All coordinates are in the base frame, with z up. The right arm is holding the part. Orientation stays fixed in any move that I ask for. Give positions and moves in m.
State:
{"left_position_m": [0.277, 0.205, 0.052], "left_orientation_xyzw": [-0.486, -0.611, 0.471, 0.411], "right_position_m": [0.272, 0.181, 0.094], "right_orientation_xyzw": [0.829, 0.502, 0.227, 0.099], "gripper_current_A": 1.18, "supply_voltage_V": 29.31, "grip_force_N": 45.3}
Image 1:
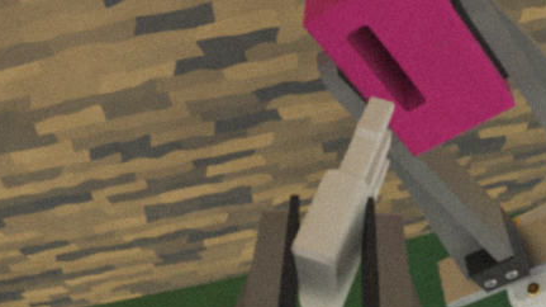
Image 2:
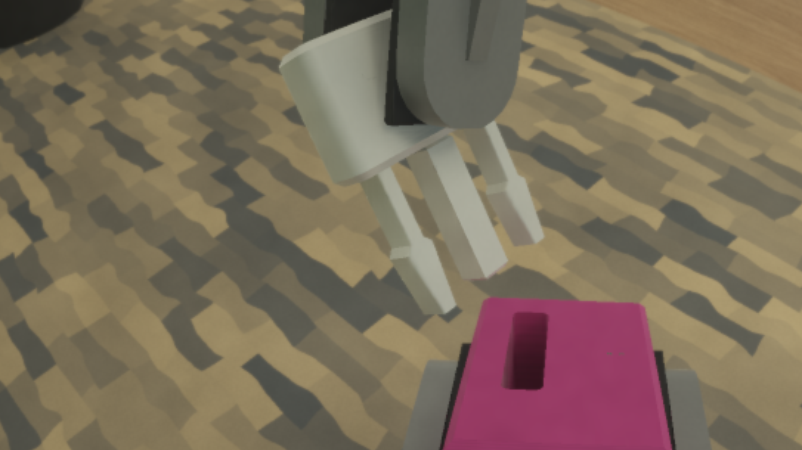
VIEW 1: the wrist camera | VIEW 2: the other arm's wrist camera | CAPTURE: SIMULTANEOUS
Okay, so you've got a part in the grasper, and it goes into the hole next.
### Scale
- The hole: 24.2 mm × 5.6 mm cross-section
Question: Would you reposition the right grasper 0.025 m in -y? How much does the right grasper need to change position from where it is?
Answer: [0.000, -0.025, 0.000]
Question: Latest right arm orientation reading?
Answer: [0.829, 0.502, 0.227, 0.099]
